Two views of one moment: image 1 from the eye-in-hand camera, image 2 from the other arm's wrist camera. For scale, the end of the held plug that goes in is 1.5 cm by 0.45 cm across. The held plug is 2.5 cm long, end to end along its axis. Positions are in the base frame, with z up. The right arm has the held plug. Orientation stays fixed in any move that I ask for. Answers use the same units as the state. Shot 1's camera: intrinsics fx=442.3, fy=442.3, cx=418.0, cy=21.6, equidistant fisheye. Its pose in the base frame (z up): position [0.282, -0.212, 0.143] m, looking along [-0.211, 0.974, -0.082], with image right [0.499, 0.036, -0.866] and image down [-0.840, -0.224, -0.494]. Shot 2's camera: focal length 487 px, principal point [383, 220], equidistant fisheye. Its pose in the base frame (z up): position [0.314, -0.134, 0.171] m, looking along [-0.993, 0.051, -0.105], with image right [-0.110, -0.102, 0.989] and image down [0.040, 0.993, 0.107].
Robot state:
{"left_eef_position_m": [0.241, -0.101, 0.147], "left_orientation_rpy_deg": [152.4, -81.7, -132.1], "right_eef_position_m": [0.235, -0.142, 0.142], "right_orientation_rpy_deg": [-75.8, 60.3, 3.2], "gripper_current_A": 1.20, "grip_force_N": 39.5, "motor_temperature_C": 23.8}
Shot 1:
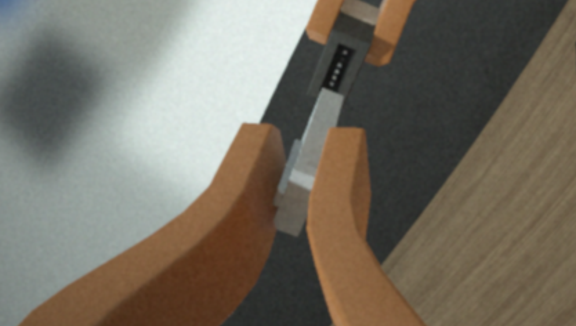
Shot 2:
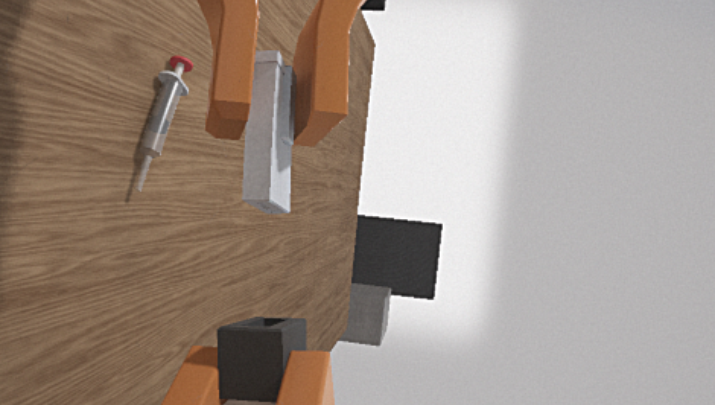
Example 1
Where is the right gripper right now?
[0.235, -0.142, 0.142]
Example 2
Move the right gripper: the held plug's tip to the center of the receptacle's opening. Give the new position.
[0.238, -0.123, 0.144]
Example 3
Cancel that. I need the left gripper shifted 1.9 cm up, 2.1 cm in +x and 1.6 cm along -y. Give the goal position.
[0.262, -0.117, 0.166]
